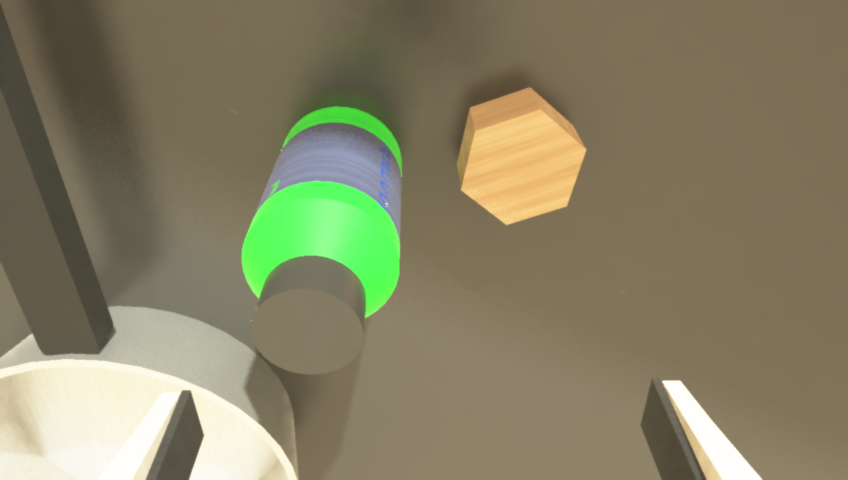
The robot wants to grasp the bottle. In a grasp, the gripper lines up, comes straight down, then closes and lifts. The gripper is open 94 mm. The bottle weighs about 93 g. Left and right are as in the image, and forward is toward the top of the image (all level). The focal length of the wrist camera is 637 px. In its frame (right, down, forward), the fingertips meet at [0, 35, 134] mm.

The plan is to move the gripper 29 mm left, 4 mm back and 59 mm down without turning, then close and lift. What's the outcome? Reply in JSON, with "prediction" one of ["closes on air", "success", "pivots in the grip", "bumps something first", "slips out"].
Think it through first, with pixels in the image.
Open fingertips: [157, 267] and [480, 260]
Their height above the table: 66 mm
Way in: clear.
The fingers overlap it by 31 mm from their tips.
Width at the pads: 44 mm
Once gripped, the pads press on it head-on.
Weight: about 93 g
Center of mass: [330, 220], 0 mm horizontally from the middle of where it's gripped
The pads can hold that.
Answer: {"prediction": "success"}

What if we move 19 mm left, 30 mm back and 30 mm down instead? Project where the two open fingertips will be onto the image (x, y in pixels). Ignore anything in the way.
[182, 405] and [523, 397]
